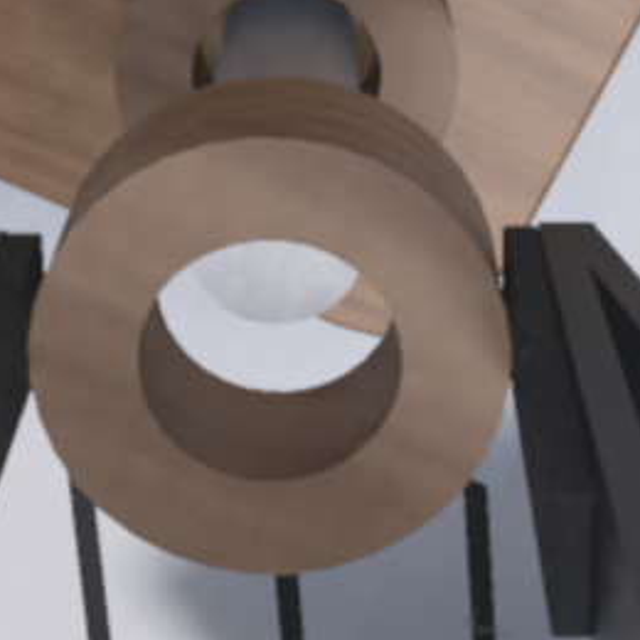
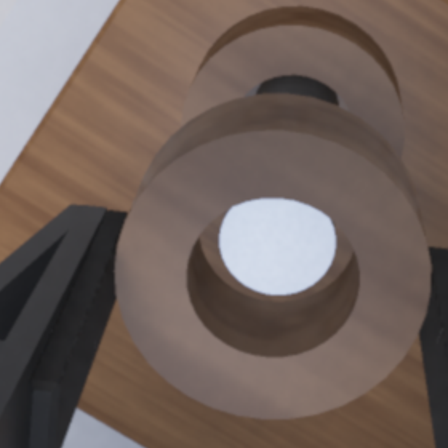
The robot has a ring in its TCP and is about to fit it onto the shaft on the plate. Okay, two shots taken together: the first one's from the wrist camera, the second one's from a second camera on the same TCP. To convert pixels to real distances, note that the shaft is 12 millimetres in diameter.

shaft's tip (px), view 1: (276, 243)
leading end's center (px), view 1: (277, 281)
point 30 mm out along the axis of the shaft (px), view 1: (259, 503)
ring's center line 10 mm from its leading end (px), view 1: (270, 357)
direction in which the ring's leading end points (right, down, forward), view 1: [0.00, -0.24, 0.97]
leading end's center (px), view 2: (278, 229)
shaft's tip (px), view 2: (277, 241)
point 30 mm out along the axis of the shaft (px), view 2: (253, 410)
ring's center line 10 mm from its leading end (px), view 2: (273, 275)
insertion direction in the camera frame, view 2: [0.01, -0.24, 0.97]
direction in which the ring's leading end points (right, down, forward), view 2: [0.00, -0.24, 0.97]
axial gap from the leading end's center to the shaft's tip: 1 mm
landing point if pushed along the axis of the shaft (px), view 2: (279, 223)
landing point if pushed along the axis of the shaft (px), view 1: (278, 271)

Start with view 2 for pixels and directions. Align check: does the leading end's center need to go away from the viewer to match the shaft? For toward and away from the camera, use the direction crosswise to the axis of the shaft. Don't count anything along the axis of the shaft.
yes

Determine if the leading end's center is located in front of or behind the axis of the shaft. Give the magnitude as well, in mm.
2 mm in front

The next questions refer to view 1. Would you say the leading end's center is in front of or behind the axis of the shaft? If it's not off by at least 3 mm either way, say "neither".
neither

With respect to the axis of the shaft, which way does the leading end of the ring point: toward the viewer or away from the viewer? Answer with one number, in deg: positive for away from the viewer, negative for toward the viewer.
0.0

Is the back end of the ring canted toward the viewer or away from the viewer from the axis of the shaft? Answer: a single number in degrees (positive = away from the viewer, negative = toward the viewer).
0.0
